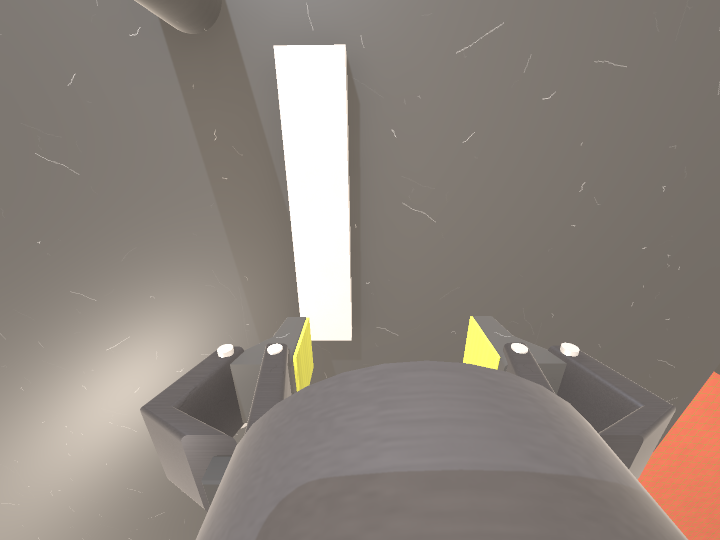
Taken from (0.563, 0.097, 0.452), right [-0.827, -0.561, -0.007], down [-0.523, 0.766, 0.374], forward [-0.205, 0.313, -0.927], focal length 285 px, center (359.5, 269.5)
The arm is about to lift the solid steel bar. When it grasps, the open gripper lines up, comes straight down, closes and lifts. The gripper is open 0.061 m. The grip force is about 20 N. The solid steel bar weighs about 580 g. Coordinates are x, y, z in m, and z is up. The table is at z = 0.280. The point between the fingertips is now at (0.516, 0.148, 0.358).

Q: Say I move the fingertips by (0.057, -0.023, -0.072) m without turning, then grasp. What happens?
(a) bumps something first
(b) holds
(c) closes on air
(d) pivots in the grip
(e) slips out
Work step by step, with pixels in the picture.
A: Open fingertips: (266, 189) and (374, 188)
Their height above the table: 0.006 m
Way in: clear.
The fingers overlap it by 0.009 m from their tips.
Width at the pads: 0.031 m
Once gripped, the pads press on it head-on.
Weight: about 580 g
Center of mass: (321, 218), 0.016 m horizontally from the middle of where it's gripped
The pads can hold that.
Answer: b

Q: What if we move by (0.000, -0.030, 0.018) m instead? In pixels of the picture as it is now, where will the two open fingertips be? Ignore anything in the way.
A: (351, 313) and (552, 312)

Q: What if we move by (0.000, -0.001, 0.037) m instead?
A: (291, 422) and (514, 422)

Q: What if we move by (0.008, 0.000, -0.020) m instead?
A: (304, 307) and (438, 307)

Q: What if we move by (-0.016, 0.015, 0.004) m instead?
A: (325, 391) and (473, 391)

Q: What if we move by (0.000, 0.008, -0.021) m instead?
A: (310, 327) and (439, 326)

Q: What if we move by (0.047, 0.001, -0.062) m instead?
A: (257, 237) and (365, 237)

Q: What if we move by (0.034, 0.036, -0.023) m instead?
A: (222, 331) and (347, 331)
